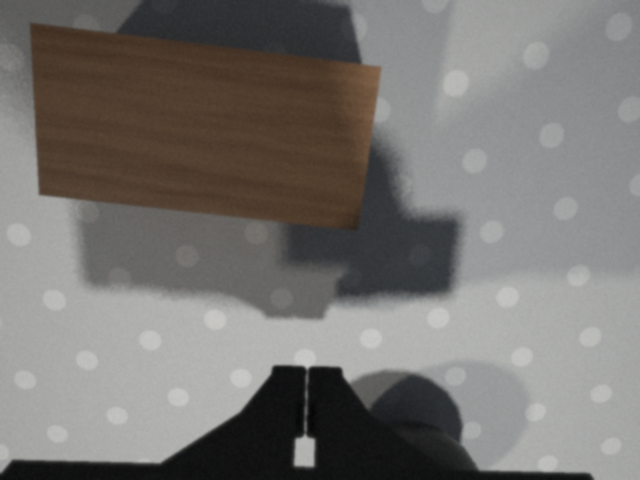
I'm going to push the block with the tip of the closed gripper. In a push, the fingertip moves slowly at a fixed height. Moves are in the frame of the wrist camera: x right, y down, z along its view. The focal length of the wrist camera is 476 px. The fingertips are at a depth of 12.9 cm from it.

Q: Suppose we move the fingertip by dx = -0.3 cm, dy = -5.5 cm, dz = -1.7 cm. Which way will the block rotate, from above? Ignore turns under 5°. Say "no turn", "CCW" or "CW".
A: CCW

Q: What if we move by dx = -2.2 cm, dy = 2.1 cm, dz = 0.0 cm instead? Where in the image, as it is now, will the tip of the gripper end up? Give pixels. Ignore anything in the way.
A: [225, 461]

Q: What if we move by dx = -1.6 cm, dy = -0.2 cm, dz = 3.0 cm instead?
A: [262, 350]
